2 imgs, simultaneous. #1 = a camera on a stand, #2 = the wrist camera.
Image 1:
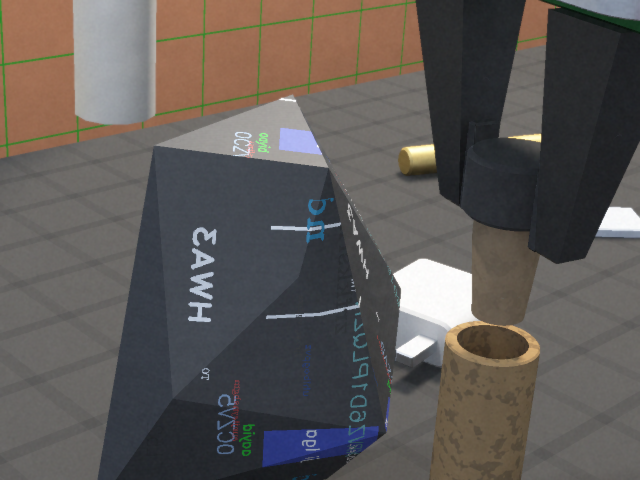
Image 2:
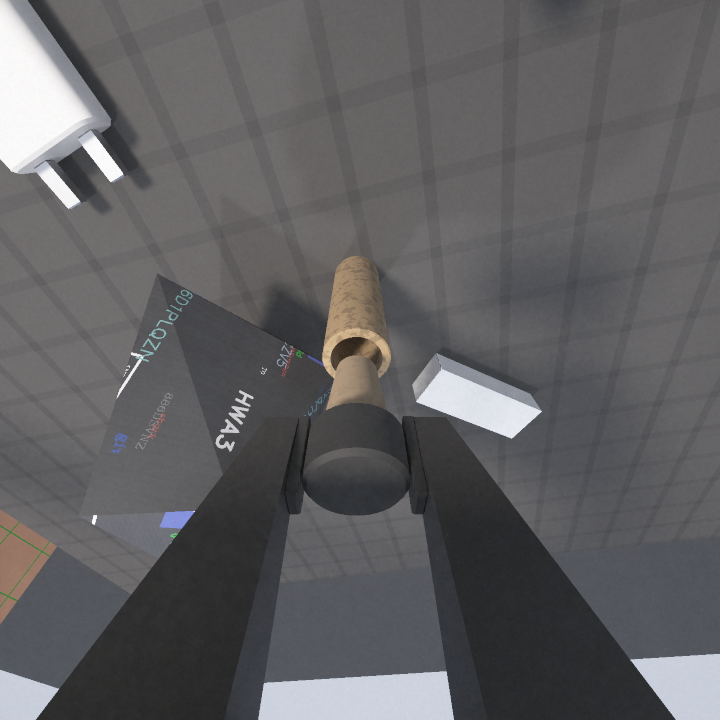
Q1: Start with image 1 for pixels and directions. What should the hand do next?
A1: It's lined up and straight, so guide it straight in.
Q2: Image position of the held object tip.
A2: (497, 313)
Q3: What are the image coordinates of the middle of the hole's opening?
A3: (492, 341)
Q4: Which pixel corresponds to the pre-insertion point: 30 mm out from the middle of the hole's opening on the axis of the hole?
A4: (509, 211)
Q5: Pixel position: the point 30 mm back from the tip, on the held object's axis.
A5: (515, 180)
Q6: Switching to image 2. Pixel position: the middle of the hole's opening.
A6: (356, 359)
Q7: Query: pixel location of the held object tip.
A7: (356, 372)
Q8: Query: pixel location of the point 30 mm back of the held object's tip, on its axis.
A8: (356, 462)
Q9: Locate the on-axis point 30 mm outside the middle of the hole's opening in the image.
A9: (356, 437)
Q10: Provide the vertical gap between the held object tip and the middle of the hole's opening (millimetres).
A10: 6.7 mm
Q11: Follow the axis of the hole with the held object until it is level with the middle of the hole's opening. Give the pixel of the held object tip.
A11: (356, 358)
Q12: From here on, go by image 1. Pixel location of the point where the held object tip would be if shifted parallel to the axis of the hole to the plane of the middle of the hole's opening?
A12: (493, 341)
